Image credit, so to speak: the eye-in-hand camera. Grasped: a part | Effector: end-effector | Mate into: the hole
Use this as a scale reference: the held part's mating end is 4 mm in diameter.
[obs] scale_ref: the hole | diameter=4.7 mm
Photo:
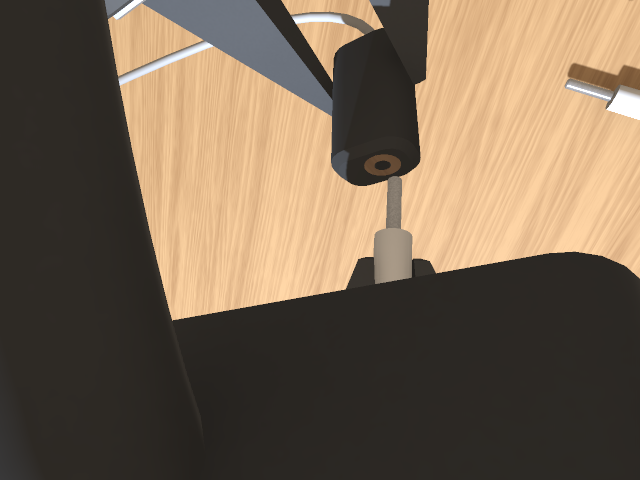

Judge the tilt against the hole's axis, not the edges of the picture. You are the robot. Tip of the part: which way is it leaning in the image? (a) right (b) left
a
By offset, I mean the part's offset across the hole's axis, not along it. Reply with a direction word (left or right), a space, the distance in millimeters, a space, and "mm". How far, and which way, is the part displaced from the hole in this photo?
right 3.3 mm
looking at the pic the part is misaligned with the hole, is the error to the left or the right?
to the right
